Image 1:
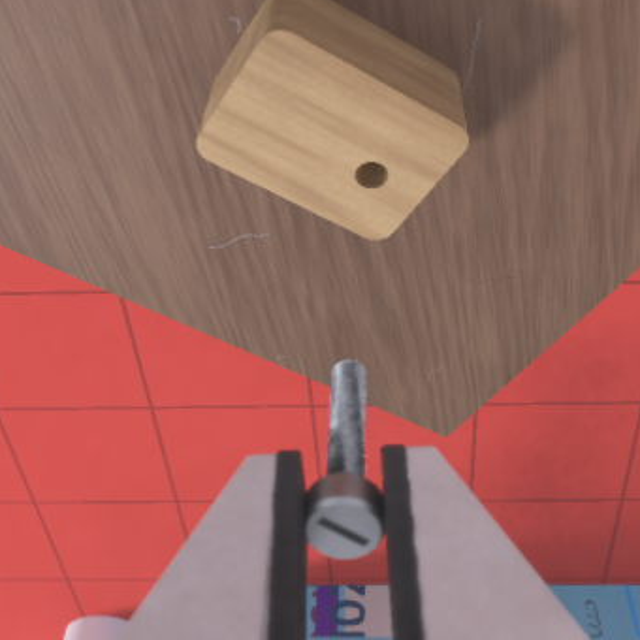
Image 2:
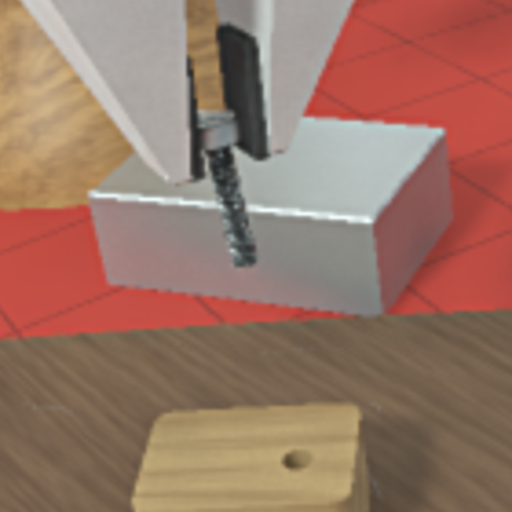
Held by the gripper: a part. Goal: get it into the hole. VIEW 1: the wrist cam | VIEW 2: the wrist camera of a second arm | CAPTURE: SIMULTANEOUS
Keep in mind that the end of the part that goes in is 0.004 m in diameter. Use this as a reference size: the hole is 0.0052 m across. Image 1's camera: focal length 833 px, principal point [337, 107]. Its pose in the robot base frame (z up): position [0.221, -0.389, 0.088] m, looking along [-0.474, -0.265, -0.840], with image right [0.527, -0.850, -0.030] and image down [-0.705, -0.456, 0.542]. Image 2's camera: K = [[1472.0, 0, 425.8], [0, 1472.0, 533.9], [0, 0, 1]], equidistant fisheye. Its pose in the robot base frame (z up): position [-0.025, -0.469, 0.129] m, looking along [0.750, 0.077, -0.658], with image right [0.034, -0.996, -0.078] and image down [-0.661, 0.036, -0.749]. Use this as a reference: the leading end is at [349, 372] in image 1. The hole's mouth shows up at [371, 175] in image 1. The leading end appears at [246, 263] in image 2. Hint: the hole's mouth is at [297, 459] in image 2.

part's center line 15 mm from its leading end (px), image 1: [345, 473]
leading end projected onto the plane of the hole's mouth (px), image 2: [281, 466]
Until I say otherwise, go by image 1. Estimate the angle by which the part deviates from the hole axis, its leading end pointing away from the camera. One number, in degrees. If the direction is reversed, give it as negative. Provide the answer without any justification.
11
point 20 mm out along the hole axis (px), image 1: [372, 267]
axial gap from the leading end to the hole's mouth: 37.2 mm
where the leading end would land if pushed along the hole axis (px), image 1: [353, 174]
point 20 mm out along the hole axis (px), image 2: [280, 355]
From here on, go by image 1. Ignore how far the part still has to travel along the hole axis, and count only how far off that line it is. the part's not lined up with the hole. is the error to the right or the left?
to the left
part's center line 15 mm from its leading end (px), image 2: [222, 165]
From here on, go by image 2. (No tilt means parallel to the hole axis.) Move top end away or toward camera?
toward
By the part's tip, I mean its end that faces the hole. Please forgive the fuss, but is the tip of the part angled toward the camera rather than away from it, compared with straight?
Yes
